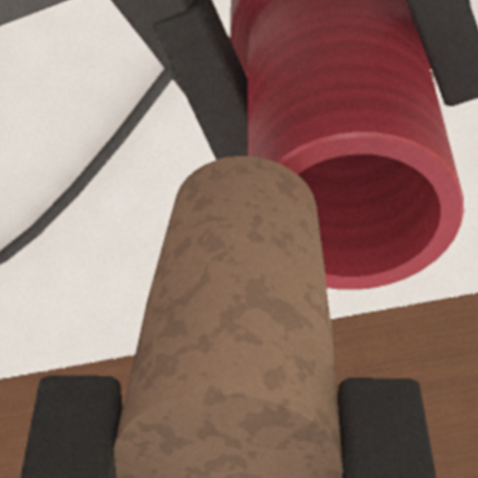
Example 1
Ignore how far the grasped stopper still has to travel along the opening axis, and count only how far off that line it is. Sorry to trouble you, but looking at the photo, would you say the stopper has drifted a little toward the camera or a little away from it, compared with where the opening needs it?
toward
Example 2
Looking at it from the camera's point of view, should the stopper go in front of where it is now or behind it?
behind
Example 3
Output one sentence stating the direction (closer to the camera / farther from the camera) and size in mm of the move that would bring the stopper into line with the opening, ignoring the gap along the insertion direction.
Move it 2.6 mm farther from the camera.
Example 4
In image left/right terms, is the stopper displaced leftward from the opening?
Yes
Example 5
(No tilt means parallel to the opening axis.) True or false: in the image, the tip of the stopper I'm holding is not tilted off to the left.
True
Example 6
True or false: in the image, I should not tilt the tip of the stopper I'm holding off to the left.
False
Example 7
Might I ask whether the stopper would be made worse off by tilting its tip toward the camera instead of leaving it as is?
No
